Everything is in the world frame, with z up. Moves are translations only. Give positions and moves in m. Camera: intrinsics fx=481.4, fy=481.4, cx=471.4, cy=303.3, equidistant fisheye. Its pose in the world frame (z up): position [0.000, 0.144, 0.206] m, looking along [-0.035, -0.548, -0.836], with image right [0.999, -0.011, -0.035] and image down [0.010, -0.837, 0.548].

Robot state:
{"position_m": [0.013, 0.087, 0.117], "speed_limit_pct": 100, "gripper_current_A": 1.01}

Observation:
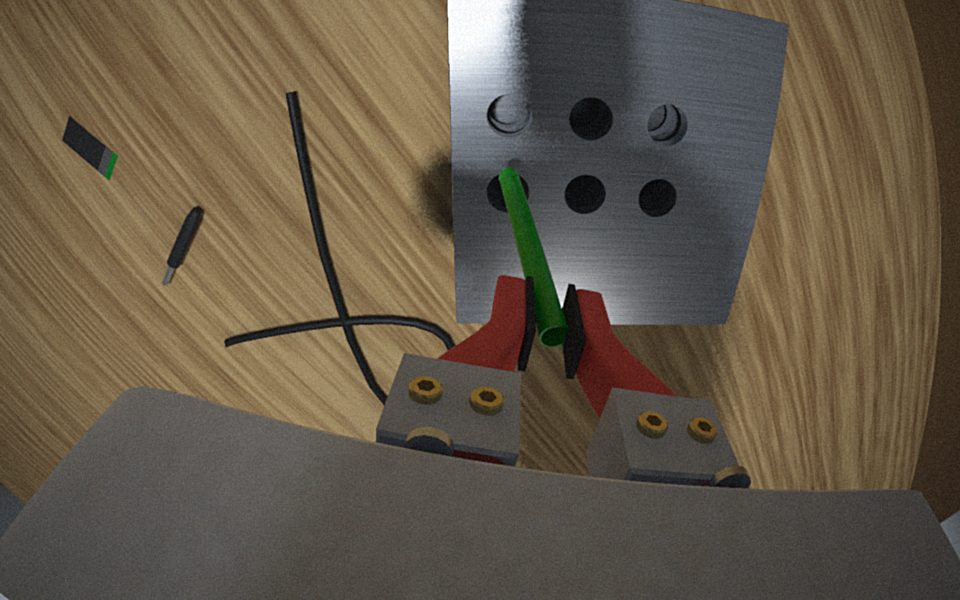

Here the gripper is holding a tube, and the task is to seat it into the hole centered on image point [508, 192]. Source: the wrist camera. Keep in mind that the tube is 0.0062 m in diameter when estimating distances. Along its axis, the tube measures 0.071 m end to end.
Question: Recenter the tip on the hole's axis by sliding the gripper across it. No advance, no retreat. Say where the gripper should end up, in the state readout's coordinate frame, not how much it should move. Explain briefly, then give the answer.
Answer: Now at [0.013, 0.087, 0.117]
Move by [0.001, -0.014, 0.000]
x: 0.013 + 0.001 = 0.014
y: 0.087 - 0.014 = 0.073
z: 0.117 + 0.000 = 0.117
Final answer: [0.014, 0.073, 0.117]
